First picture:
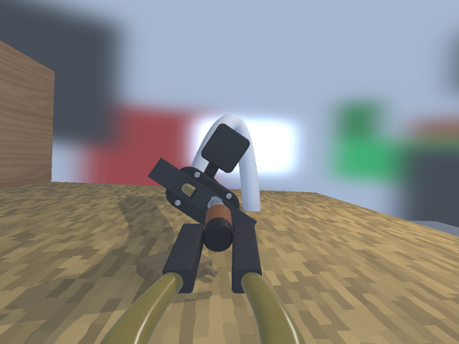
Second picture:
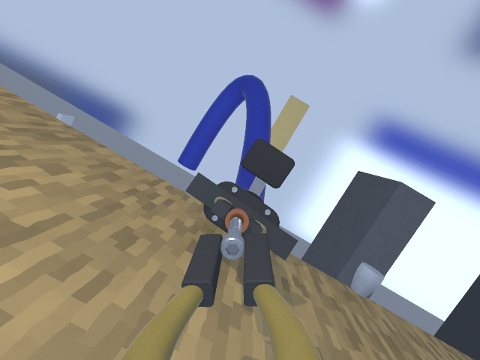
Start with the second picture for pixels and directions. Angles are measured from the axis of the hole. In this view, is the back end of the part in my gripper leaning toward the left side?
Yes

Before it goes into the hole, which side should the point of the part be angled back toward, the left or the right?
It should be angled back toward the left.

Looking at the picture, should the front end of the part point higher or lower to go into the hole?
lower

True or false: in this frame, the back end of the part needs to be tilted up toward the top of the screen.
True
